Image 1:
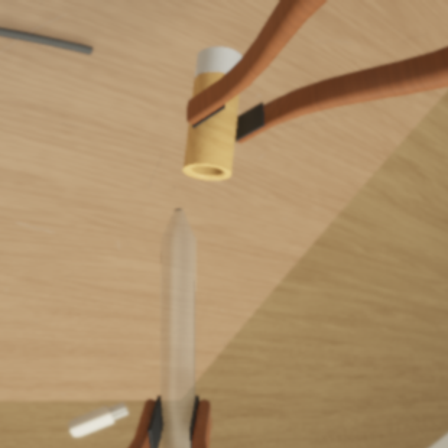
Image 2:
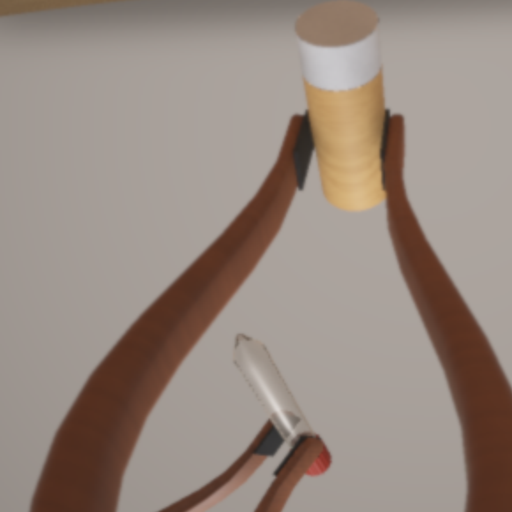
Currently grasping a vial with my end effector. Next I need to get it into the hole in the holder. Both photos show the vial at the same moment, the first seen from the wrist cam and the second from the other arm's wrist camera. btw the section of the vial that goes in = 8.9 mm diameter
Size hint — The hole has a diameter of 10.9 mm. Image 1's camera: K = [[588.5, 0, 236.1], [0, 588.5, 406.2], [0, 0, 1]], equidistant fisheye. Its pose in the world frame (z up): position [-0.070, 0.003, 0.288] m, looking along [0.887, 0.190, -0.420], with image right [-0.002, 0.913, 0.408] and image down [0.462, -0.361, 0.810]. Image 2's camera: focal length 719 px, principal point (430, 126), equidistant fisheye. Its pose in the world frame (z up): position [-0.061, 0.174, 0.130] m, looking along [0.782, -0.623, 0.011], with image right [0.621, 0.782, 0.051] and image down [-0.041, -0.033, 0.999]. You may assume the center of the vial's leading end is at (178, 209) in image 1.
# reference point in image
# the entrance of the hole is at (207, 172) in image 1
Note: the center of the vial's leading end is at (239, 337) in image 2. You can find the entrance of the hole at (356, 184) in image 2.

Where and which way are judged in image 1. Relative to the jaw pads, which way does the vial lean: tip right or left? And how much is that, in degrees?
0.0°
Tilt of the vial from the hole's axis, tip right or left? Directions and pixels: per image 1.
Left
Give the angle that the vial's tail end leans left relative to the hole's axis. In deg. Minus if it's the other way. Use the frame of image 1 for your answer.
-5.1
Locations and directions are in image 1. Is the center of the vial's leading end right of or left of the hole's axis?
Left
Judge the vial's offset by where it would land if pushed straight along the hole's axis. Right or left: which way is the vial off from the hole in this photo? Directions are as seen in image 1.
It's off to the left.
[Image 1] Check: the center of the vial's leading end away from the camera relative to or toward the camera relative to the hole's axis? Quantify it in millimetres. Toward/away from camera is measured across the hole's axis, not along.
Toward, 38.8 mm
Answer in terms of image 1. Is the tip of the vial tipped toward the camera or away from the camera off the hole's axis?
Toward
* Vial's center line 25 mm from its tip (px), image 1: (177, 304)
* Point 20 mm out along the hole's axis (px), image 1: (201, 229)
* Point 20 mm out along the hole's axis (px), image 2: (364, 238)
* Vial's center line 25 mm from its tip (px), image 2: (269, 387)
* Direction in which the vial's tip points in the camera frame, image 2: [-0.11, -0.75, -0.65]
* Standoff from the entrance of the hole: 24.6 mm
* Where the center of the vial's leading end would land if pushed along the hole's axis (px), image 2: (214, 277)
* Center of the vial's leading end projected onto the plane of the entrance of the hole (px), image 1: (188, 123)
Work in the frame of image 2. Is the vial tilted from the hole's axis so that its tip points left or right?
Left
